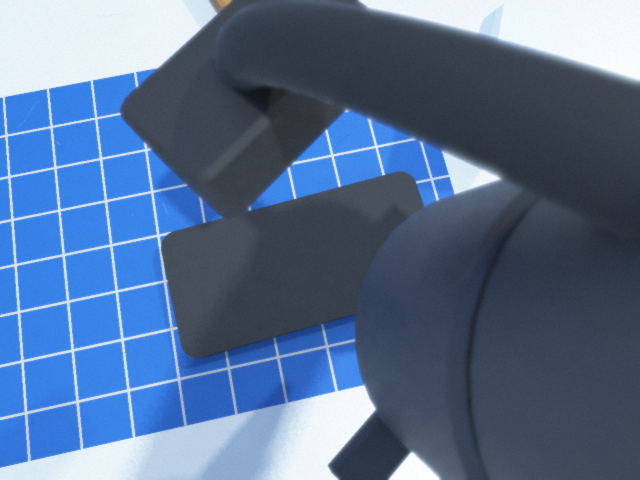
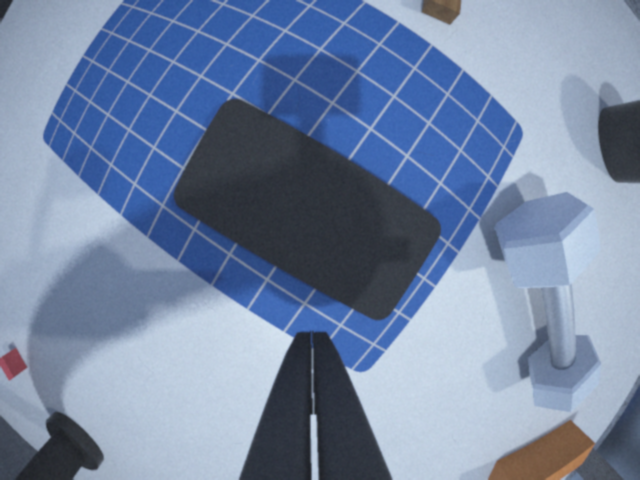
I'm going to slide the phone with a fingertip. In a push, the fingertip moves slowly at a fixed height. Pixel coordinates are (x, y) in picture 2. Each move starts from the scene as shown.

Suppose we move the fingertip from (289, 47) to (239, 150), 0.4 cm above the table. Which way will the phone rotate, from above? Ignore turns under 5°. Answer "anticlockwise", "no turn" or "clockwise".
anticlockwise

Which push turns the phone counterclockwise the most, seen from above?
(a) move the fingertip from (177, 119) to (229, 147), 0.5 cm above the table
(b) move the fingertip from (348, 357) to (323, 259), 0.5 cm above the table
(b)

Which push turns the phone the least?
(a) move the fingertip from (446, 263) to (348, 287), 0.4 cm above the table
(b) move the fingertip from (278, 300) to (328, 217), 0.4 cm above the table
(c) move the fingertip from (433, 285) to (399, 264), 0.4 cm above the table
(c)

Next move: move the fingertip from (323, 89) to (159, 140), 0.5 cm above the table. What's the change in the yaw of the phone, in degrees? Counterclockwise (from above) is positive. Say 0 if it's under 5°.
14

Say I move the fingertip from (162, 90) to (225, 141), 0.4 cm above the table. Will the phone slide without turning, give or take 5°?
Yes.

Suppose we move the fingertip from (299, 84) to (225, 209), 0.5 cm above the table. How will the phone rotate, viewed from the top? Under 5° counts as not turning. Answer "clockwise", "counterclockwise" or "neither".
counterclockwise

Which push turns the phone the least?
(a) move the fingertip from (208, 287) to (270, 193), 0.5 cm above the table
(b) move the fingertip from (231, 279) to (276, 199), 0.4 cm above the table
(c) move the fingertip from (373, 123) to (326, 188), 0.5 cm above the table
(c)
